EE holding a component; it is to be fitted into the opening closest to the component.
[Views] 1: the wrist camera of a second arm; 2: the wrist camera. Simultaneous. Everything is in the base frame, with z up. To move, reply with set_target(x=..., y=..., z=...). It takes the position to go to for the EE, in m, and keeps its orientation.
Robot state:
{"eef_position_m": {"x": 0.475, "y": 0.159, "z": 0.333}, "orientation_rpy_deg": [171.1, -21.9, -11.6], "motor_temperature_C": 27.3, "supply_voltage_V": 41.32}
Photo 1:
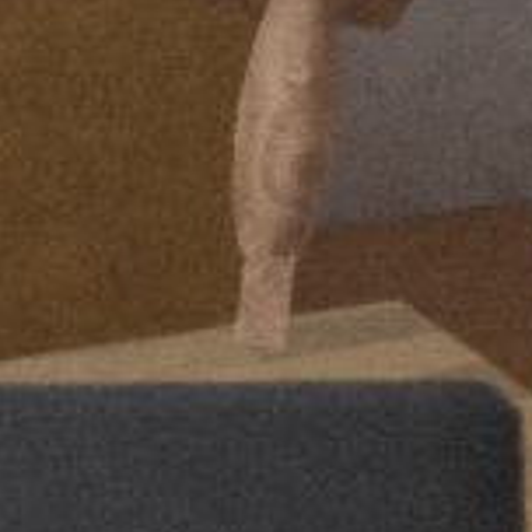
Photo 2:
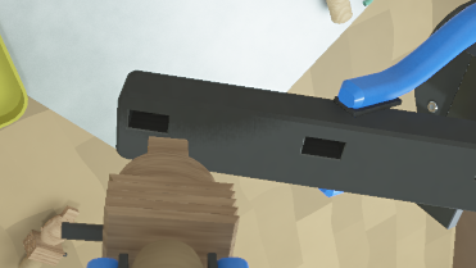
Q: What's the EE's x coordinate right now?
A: 0.475 m
